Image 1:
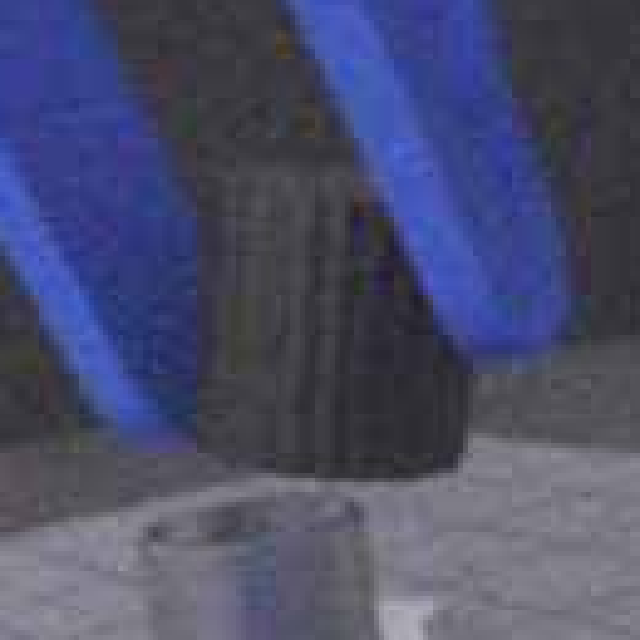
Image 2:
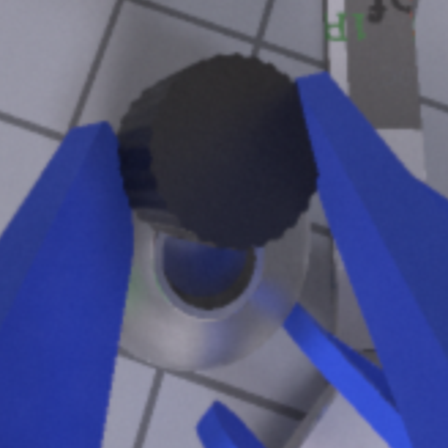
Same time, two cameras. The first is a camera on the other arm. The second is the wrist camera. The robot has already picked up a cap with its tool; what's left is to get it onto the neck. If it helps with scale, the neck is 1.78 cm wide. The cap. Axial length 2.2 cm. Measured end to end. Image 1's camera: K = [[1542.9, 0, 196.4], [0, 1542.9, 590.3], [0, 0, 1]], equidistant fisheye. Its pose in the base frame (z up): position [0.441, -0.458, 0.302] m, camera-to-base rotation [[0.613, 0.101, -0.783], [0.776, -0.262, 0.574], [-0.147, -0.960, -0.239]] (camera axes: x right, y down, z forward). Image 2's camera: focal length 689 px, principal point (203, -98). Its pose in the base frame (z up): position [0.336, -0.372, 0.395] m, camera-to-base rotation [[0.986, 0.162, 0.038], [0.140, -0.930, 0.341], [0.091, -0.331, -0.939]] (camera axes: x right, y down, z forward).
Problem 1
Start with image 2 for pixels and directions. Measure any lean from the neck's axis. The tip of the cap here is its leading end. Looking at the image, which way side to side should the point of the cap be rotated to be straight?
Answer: Right

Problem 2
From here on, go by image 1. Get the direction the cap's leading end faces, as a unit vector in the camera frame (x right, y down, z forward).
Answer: [-0.05, 0.93, 0.36]

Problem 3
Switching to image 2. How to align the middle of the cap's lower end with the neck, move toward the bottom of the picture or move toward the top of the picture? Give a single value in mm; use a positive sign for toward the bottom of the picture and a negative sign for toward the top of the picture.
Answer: 14.7

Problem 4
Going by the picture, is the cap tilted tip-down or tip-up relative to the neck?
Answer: tip-down

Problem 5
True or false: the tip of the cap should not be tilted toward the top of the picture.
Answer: False

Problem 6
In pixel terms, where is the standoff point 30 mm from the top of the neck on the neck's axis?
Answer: (235, 295)

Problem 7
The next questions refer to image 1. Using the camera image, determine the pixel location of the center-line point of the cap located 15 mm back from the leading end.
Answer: (340, 268)

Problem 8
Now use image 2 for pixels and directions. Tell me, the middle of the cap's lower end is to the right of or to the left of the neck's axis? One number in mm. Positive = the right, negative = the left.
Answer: -3.7

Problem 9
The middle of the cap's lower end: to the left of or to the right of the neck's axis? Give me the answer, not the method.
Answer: Left

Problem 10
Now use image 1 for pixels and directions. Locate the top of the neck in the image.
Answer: (249, 519)

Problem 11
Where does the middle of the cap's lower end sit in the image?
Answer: (326, 442)

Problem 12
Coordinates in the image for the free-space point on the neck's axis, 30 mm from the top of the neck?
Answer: (191, 129)

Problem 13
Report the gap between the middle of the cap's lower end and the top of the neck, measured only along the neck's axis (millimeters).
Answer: 3.0 mm

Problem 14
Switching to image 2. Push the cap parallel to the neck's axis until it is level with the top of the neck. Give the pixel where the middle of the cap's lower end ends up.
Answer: (186, 153)

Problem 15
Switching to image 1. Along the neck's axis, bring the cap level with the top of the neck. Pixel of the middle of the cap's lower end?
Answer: (331, 476)

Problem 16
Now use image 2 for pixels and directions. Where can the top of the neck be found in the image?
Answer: (209, 255)

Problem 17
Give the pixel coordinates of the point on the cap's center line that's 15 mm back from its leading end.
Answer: (220, 149)

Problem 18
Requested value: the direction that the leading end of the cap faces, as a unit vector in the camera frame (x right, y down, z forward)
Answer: [-0.32, 0.36, 0.88]

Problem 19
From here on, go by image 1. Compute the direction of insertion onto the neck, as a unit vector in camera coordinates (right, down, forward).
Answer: [0.15, 0.96, 0.24]

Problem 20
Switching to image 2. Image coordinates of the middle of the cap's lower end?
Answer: (187, 153)

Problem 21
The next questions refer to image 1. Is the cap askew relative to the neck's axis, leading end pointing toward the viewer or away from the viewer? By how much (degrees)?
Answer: Away, 7 degrees

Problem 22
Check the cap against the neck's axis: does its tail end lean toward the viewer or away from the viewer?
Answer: Toward

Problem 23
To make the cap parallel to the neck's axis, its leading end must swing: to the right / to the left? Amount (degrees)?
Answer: Right, 12 degrees

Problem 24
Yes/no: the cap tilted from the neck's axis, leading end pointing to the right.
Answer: No

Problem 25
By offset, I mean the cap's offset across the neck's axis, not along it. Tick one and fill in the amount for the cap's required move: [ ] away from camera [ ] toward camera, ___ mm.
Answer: Toward camera, 13.4 mm
